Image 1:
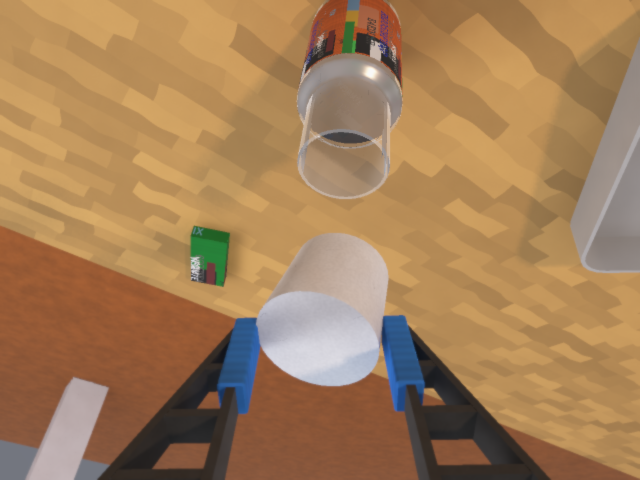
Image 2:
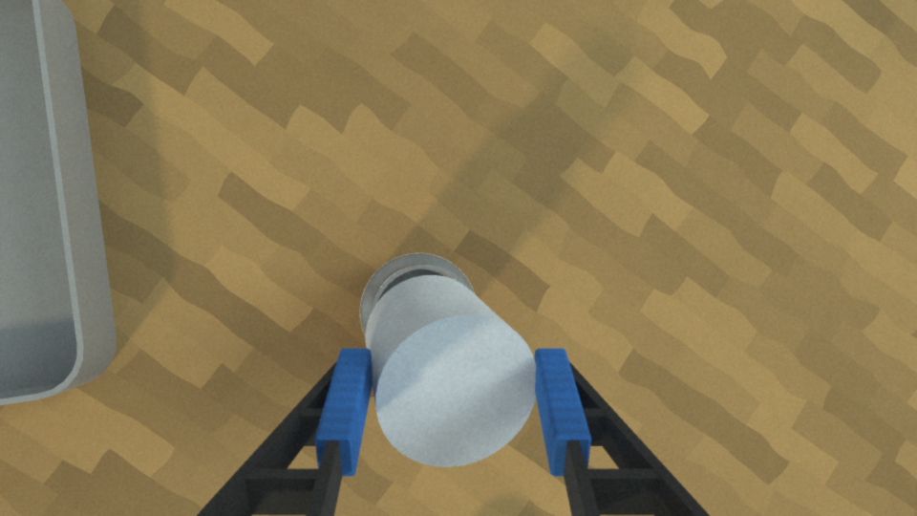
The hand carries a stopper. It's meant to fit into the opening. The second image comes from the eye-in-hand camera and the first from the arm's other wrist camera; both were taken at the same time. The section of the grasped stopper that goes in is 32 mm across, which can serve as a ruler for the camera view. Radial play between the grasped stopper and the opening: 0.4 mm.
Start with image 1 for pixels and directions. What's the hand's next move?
Swing the stopper's rear end 10° right and 17° away from the camera, pivoting on its leading end. Shift the stopper 2.6 mm left. Then guide it straight in.
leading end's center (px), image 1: (340, 273)
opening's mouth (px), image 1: (343, 166)
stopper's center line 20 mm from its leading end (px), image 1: (325, 314)
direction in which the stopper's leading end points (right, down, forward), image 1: [0.25, -0.54, 0.80]
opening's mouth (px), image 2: (425, 318)
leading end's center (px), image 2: (426, 333)
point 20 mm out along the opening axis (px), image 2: (429, 323)
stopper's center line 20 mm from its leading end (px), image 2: (446, 369)
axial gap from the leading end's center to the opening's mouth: 49.8 mm
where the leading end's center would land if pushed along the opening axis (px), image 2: (417, 318)
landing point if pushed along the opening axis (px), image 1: (349, 167)
